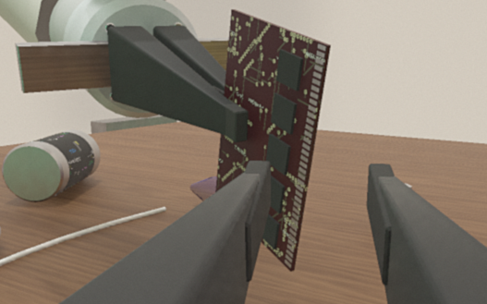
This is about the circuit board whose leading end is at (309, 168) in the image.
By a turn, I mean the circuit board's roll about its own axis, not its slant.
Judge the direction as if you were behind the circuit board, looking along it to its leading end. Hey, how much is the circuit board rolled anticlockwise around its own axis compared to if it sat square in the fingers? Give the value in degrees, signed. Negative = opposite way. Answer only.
+3
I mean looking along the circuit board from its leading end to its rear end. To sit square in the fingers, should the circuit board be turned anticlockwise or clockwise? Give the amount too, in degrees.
anticlockwise, 3 degrees
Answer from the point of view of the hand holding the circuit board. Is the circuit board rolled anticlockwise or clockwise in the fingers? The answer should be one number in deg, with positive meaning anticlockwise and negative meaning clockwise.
+3
